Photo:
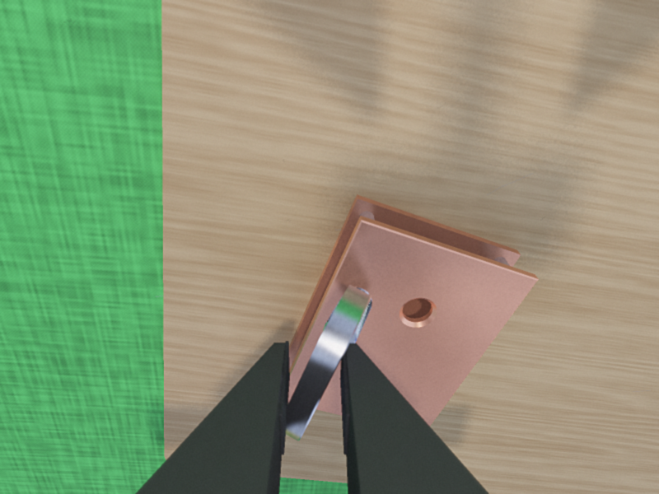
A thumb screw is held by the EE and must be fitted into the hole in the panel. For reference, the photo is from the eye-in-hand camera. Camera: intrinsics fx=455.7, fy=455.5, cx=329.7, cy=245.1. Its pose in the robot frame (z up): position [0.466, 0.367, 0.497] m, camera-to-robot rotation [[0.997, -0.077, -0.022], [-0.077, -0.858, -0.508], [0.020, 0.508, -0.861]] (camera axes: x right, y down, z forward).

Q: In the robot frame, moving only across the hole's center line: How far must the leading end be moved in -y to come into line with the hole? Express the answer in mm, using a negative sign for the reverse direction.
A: 10

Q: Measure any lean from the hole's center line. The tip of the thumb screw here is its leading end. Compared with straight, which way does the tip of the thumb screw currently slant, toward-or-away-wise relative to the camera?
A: Away from the camera

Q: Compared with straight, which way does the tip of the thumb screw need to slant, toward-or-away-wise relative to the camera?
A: Toward the camera

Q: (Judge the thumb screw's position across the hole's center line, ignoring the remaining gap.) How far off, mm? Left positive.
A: 18 mm

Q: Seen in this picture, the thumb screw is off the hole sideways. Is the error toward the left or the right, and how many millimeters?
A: Toward the left, 18 mm

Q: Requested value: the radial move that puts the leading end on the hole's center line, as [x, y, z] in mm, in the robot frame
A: [20.1, -9.6, 0.0]

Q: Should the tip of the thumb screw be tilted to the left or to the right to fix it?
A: The tip should be tilted to the left.

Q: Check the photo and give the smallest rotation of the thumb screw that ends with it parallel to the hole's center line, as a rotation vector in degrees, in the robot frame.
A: [12, 17, 0]

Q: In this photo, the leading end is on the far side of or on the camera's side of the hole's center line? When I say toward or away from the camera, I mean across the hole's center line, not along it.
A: camera's side

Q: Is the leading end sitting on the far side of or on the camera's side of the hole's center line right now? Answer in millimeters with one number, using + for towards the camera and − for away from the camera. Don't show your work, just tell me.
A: 12

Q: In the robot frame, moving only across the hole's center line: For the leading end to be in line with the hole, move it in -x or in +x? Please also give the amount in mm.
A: 20 mm +x

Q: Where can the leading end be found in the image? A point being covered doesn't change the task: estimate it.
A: (357, 300)

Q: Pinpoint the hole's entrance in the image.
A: (418, 312)

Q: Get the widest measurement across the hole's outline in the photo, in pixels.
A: 31

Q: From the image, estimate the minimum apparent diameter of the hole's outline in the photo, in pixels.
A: 24

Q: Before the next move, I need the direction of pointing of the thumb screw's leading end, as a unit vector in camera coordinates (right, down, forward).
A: [0.28, -0.32, 0.90]

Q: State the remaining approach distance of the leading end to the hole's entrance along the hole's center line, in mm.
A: 3 mm

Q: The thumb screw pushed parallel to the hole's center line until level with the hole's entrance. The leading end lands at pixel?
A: (356, 294)

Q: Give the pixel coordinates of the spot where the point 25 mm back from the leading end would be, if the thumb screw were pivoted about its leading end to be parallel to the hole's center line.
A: (364, 356)
